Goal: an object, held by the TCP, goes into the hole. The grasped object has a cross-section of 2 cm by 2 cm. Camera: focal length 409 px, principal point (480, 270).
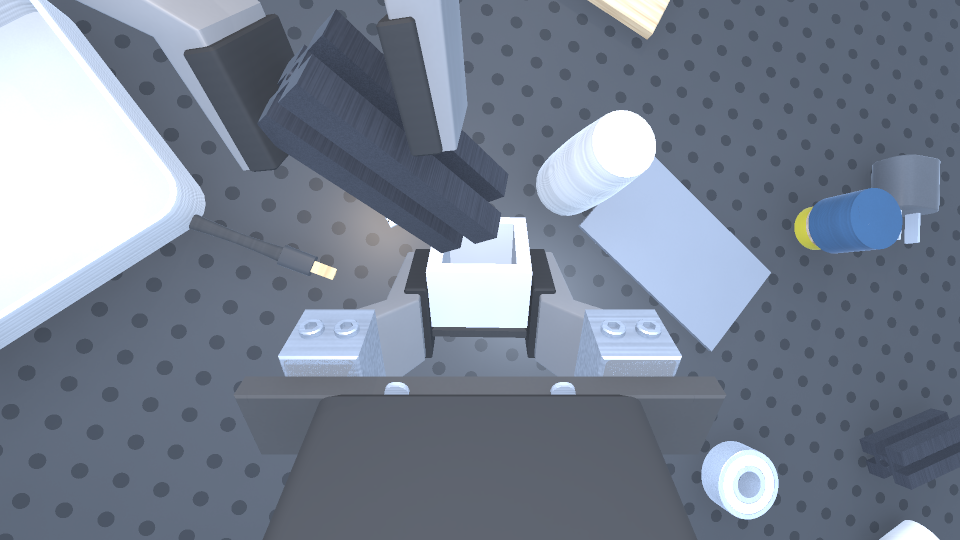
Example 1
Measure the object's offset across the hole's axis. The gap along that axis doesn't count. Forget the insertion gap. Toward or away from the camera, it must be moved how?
Away from the camera
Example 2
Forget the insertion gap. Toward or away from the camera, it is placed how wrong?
Too much toward the camera
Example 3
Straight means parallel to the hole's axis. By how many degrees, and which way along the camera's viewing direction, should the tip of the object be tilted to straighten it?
16.8° toward the camera
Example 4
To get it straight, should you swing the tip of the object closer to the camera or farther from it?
closer
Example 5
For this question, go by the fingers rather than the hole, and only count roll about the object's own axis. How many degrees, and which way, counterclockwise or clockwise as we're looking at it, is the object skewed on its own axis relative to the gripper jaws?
10.4 degrees clockwise
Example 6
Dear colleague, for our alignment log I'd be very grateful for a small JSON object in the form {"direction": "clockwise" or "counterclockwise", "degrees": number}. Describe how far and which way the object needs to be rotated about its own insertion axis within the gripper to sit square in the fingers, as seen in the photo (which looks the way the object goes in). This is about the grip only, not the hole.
{"direction": "counterclockwise", "degrees": 10.4}
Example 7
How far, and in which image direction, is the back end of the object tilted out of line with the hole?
40.3° to the left
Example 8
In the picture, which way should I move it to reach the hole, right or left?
right
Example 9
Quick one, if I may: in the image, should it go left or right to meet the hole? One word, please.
right
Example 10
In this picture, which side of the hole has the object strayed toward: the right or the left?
It has strayed toward the left.
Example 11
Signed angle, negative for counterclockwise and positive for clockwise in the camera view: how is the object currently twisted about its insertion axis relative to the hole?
18.3°
